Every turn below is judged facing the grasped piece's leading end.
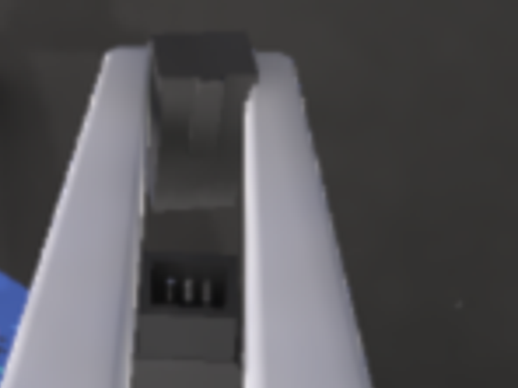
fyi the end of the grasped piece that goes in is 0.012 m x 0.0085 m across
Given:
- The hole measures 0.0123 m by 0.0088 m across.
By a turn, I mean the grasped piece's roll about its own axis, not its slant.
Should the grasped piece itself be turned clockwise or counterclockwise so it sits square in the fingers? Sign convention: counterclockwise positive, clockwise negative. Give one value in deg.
11

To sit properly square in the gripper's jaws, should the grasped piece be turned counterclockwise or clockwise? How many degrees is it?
Counterclockwise, 11°
